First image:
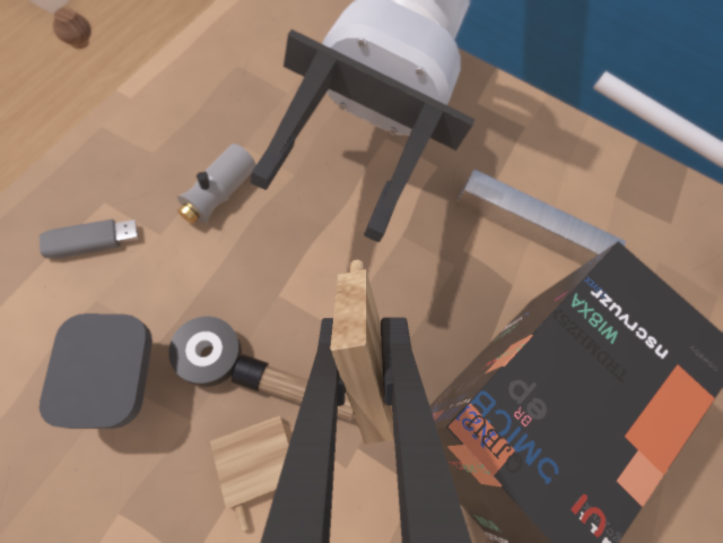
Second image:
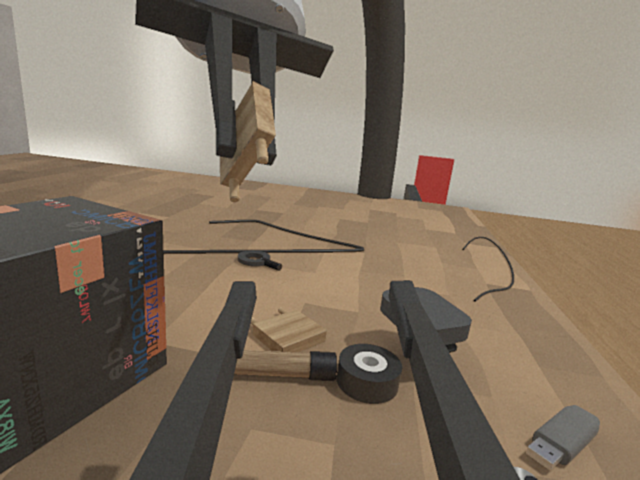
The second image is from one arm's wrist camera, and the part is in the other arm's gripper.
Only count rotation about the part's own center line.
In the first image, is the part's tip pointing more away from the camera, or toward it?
away
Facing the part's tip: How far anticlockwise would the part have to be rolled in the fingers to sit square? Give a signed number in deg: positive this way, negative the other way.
12.5
